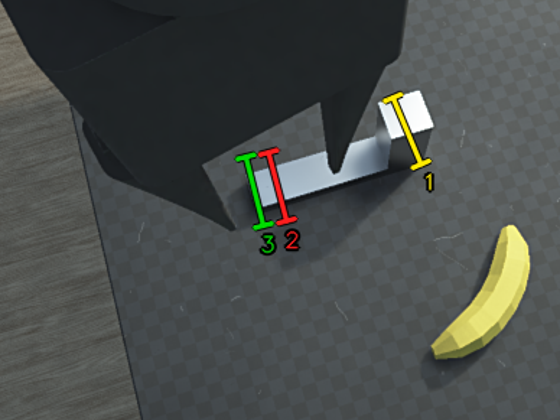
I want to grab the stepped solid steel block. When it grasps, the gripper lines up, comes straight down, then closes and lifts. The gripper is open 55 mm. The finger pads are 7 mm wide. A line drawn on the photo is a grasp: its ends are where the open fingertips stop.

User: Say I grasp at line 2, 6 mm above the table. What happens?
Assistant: It swings in the fingers, since they grip too far from its center of mass.
